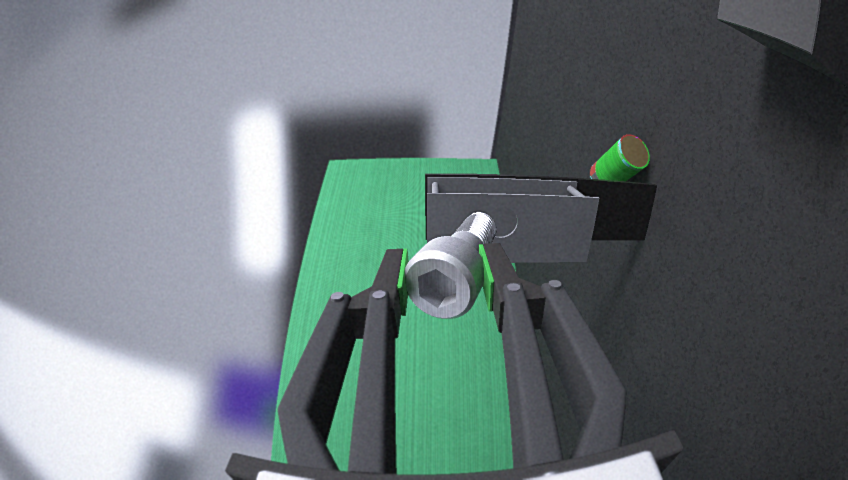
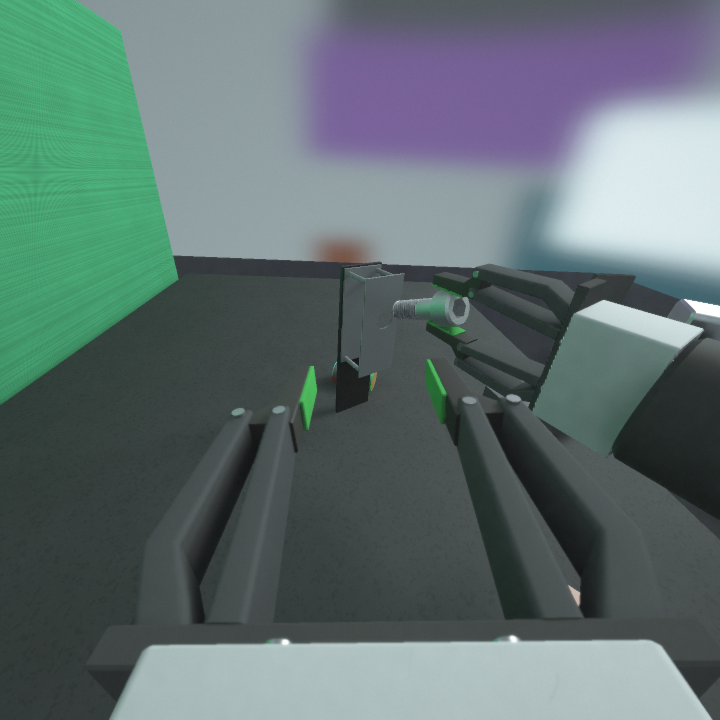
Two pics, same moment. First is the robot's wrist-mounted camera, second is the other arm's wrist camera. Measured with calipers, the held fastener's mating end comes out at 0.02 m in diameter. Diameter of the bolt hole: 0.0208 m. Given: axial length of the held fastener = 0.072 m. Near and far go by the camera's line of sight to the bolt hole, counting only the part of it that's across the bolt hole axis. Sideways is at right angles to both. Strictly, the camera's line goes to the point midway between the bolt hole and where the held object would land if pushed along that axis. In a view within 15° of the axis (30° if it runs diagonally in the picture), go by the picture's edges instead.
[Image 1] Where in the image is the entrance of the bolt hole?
[501, 222]
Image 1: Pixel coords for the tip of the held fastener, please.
[480, 228]
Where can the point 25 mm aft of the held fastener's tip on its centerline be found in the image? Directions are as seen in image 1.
[469, 244]
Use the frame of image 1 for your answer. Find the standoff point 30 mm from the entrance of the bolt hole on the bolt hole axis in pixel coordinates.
[512, 243]
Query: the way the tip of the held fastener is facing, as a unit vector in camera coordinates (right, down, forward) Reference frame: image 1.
[0.39, -0.37, 0.85]
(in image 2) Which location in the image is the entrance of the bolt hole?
[385, 319]
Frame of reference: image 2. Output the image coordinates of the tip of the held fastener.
[399, 310]
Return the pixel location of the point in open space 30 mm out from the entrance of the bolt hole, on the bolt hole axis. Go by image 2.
[403, 330]
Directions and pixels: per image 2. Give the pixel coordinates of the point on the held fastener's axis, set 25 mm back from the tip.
[417, 309]
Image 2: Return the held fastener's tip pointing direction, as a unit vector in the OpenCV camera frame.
[-0.56, -0.10, 0.82]
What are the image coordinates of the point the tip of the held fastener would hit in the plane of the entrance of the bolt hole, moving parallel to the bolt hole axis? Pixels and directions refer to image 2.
[389, 304]
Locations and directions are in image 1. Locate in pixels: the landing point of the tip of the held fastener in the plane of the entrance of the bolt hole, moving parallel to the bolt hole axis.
[477, 217]
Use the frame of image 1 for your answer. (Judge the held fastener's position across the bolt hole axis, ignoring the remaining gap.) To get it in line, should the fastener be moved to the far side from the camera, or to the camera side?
To the far side from the camera, 10 mm.
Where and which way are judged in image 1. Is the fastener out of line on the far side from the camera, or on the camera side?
On the camera side, 10 mm.
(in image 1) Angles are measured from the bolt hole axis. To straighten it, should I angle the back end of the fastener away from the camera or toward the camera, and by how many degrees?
Away from the camera, 12 degrees
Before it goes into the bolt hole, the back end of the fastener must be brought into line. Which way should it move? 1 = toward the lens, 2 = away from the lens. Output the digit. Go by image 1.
2
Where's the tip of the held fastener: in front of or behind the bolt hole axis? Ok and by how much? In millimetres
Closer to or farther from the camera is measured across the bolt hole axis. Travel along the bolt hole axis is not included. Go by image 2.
6 mm in front
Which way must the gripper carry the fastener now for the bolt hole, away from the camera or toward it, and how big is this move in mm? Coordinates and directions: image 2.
Away from the camera, 6 mm.
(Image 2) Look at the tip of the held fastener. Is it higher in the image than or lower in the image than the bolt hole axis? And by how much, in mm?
15 mm higher
